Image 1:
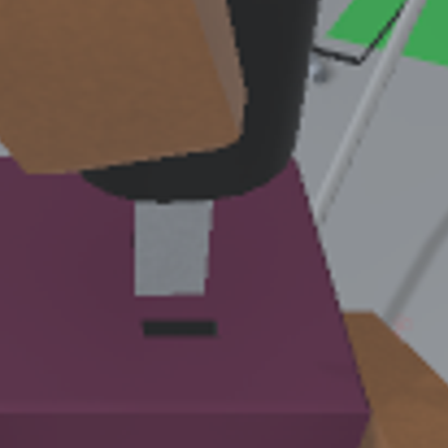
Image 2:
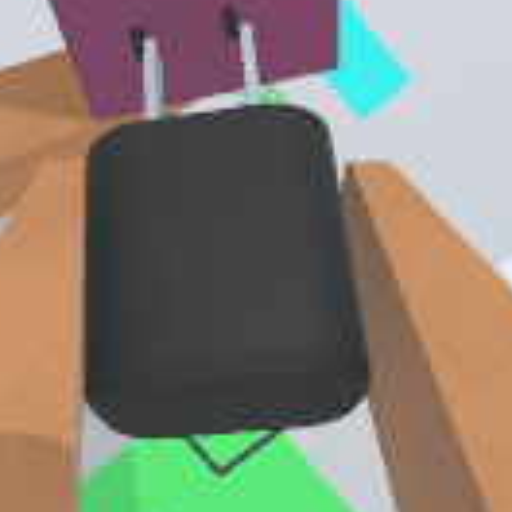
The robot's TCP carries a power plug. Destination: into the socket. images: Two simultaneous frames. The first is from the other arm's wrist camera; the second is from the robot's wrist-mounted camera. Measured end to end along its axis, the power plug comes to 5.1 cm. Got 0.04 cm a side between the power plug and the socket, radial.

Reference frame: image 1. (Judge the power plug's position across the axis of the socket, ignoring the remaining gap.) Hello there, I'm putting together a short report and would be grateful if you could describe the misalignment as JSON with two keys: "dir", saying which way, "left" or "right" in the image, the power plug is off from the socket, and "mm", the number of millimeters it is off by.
{"dir": "left", "mm": 1.5}

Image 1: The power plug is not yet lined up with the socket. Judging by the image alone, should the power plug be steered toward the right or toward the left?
Toward the right

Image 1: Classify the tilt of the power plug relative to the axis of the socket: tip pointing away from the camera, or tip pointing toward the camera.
away

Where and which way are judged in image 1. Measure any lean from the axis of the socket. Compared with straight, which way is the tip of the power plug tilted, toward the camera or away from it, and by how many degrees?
Away from the camera, 6.1°

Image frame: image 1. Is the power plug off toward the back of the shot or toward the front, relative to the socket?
Toward the back

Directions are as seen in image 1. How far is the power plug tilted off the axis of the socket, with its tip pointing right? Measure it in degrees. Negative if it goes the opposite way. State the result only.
3.3

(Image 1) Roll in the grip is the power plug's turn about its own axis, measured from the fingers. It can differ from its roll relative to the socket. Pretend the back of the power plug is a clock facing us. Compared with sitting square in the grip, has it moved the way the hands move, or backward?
It has moved backward, 12.5°.

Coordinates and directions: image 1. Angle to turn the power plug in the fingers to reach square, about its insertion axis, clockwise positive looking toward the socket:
+12.5°
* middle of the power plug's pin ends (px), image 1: [162, 242]
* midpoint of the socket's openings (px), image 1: [173, 282]
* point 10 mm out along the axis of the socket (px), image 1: [184, 199]
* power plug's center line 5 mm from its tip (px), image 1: [164, 203]
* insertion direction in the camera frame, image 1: [0.00, 0.67, 0.74]
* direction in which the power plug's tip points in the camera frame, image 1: [0.08, 0.60, 0.80]
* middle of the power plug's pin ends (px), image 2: [199, 46]
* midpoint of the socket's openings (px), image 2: [185, 33]
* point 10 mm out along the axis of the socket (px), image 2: [196, 90]
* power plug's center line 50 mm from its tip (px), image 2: [226, 394]
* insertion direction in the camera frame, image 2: [-0.12, -0.85, 0.51]
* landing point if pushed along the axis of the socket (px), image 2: [195, 25]
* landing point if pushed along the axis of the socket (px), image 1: [158, 271]

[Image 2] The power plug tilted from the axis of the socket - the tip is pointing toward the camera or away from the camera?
away

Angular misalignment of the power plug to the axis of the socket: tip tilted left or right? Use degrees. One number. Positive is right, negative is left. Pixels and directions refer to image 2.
5.4

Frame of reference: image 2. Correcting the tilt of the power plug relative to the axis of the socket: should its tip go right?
no
